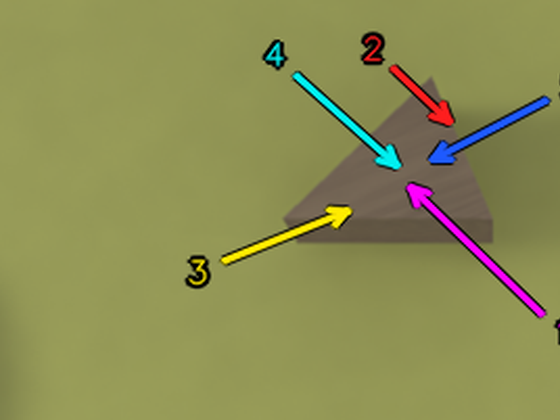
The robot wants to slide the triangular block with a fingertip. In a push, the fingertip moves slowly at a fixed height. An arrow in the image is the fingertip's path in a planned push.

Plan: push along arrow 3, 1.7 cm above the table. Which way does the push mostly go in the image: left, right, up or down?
right

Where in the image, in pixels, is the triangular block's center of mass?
(405, 184)

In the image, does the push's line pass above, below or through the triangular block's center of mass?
Through it

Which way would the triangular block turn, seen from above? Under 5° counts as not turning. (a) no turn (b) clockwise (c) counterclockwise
a
